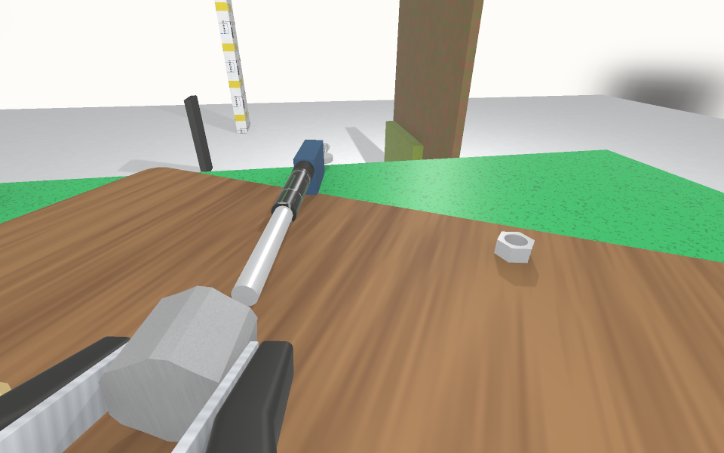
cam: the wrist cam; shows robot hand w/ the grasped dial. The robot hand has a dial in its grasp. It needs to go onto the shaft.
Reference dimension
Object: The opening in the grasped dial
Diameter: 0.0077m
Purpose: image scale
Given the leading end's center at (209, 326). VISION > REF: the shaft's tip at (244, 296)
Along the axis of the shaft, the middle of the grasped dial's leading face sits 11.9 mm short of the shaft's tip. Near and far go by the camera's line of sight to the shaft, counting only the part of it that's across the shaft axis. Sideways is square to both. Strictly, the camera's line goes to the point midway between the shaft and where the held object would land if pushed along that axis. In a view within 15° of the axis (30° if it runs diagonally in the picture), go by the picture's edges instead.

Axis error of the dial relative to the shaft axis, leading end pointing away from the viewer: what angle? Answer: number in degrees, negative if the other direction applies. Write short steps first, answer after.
Leading end at (209, 326)
20 mm back along its center line: (168, 402)
If it were straight, that would be at (167, 403)
The difference has a component of 1.6 px toward the viewer
At about 2.97 px/mm, that's 1.6 / 2.97 = 0.5 mm
Its tail end leans asin(0.5 / 20) = 1° that way, so its leading end points away from the viewer
Answer: 1
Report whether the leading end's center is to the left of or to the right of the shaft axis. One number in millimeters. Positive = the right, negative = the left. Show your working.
Leading end at (209, 326), shaft at (244, 296)
Gap along the axis ≈ 11.9 mm
Pushed straight on, it lands at (227, 293)
Its miss has a component of 16.7 px to the left
Scale that way ≈ 3.73 px/mm
Offset = 16.7 / 3.73 = 4.5 mm
Answer: -4.5
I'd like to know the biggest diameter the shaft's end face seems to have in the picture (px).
28 px
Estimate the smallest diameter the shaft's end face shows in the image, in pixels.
20 px
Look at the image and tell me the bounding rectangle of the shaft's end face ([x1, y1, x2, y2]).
[231, 285, 258, 306]
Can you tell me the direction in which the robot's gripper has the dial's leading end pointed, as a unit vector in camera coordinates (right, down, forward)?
[0.00, -0.48, 0.88]
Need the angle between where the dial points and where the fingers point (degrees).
20°
